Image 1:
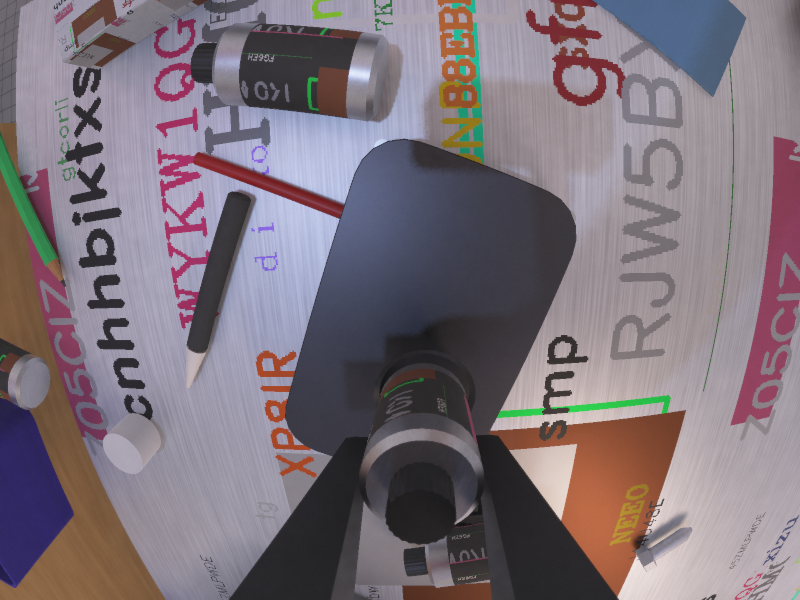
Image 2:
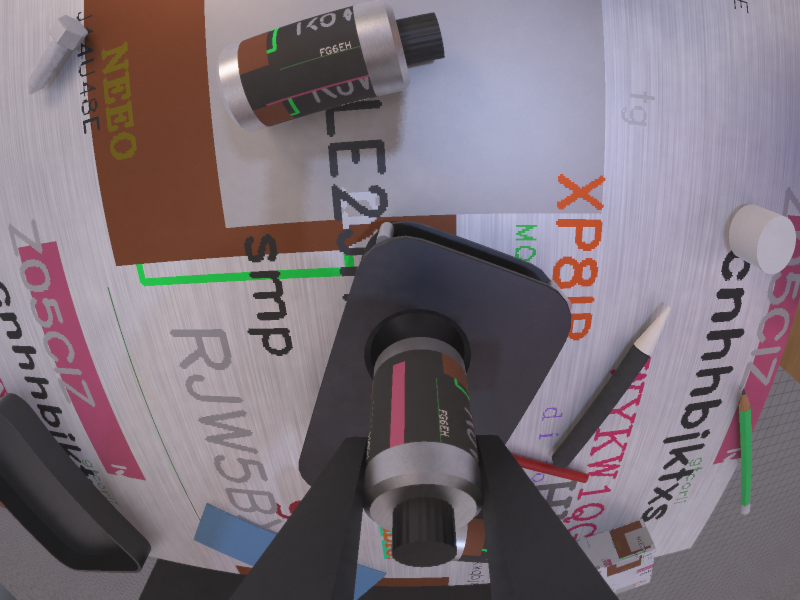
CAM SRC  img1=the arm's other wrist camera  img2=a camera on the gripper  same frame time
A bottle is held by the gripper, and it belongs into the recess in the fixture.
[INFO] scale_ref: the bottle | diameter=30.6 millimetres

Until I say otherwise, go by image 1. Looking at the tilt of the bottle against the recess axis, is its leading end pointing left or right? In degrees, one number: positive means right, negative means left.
0.7
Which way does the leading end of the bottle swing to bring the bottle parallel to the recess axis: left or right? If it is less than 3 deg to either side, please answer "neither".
neither
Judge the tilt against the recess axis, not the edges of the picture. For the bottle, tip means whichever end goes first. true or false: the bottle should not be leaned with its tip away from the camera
true
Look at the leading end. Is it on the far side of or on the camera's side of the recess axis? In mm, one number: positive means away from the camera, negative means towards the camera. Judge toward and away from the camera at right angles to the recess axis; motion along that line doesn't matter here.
-1.0
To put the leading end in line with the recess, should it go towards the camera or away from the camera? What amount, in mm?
away, 1.0 mm
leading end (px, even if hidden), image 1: (423, 402)
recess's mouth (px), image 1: (424, 396)
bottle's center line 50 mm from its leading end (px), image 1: (421, 476)
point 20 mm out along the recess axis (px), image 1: (425, 426)
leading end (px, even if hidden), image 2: (419, 369)
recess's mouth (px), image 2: (417, 357)
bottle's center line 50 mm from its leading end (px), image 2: (423, 494)
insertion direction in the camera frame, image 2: [0.03, -0.40, 0.92]
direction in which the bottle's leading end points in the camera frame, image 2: [0.01, -0.53, 0.85]
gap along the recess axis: 6.1 mm
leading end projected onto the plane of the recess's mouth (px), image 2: (419, 360)
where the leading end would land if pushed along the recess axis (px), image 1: (423, 394)
